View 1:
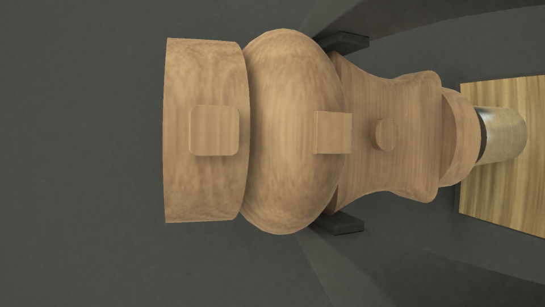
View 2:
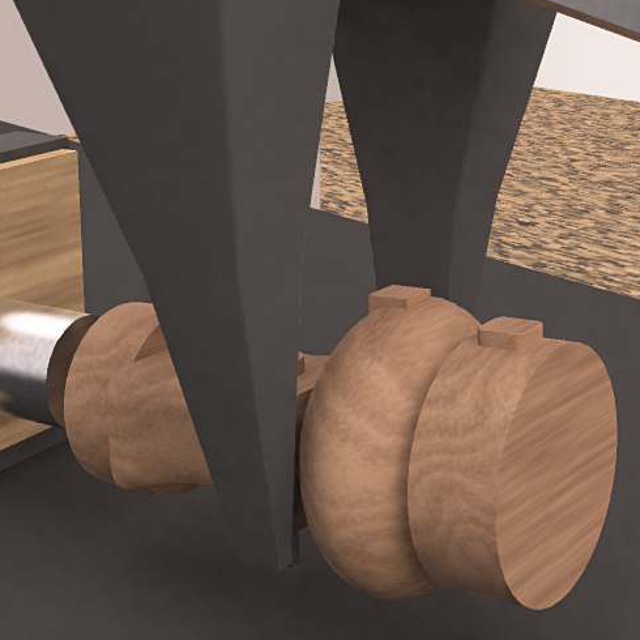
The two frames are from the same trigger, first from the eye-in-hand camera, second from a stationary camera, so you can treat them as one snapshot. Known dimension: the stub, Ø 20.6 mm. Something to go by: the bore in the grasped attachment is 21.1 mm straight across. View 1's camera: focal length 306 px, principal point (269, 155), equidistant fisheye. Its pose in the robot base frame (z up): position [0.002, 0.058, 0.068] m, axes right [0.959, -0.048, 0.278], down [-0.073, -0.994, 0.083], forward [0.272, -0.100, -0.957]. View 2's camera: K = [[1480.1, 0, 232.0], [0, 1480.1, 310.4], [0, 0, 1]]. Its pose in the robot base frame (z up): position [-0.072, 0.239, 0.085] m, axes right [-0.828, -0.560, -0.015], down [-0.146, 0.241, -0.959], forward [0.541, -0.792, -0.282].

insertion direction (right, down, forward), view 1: [0.96, -0.07, 0.27]
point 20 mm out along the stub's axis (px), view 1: (422, 138)
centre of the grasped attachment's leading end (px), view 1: (441, 137)
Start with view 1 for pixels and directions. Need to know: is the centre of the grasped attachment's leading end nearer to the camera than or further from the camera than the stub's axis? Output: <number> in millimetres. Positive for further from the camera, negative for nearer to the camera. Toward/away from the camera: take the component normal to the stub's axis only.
+2
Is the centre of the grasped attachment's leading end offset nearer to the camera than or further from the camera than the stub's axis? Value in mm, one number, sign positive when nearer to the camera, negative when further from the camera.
-2
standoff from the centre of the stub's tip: 9 mm
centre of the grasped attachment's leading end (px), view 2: (127, 392)
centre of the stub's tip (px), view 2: (84, 373)
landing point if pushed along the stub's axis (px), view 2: (85, 383)
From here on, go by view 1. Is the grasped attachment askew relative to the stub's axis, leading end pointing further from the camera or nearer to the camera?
further
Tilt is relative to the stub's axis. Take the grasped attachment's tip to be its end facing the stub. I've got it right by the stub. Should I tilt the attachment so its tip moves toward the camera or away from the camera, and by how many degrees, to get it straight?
Tip toward the camera, 3°
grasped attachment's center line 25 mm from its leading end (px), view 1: (384, 134)
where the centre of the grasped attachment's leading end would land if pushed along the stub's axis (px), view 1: (458, 136)
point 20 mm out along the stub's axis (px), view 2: (177, 393)
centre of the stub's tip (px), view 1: (462, 136)
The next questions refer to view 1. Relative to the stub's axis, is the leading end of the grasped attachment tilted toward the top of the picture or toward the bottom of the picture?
down
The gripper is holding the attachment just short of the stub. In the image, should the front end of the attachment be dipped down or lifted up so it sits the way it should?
up
